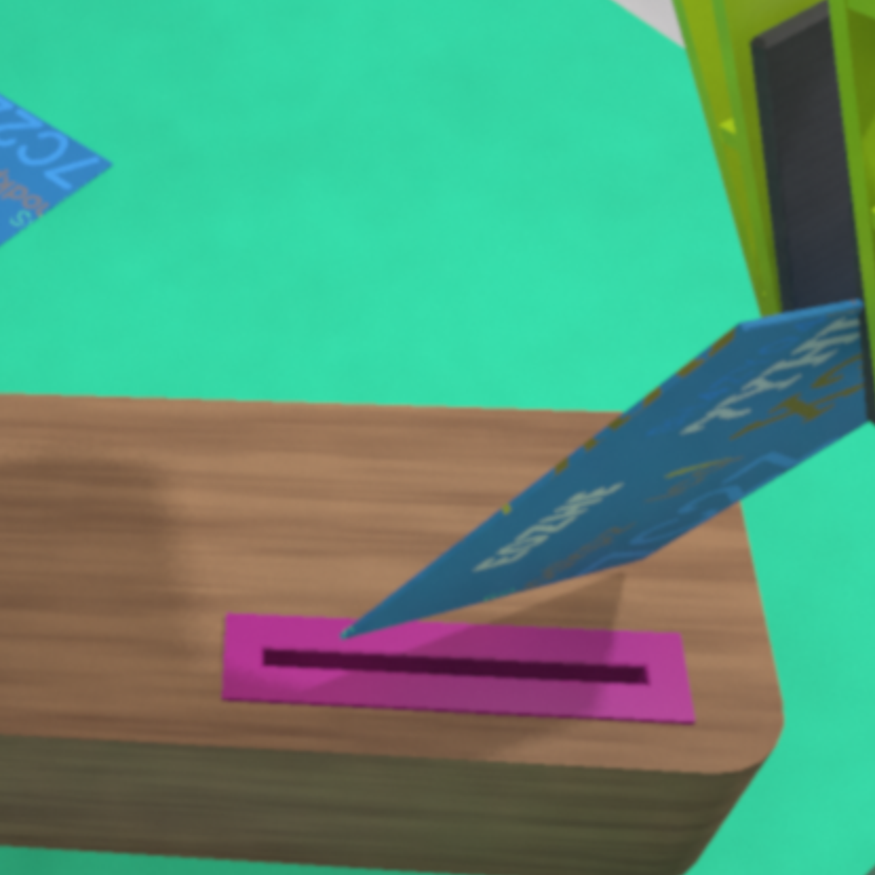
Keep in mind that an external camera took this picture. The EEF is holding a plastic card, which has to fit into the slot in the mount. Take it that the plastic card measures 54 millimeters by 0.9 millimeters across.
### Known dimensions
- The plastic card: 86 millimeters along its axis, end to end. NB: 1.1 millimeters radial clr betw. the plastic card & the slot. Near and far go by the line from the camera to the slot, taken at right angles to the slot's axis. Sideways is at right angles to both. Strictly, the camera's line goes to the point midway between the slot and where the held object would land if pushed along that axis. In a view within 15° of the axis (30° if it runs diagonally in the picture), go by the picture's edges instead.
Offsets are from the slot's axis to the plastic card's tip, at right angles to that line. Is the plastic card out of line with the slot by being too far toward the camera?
No
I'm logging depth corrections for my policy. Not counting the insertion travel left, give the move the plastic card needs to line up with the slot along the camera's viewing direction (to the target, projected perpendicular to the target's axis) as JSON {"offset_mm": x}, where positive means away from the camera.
{"offset_mm": -8.0}
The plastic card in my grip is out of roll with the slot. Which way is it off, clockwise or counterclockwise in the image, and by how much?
Counterclockwise, by 25°.
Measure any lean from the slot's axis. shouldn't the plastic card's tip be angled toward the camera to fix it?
yes
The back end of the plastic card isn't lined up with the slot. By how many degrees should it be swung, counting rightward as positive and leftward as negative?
-22°
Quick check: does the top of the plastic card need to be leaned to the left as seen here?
Yes.
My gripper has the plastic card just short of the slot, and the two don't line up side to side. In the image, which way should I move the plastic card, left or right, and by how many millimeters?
Left, 3.7 mm
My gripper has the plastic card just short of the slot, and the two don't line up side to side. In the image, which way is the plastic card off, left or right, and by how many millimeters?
Right, 3.7 mm
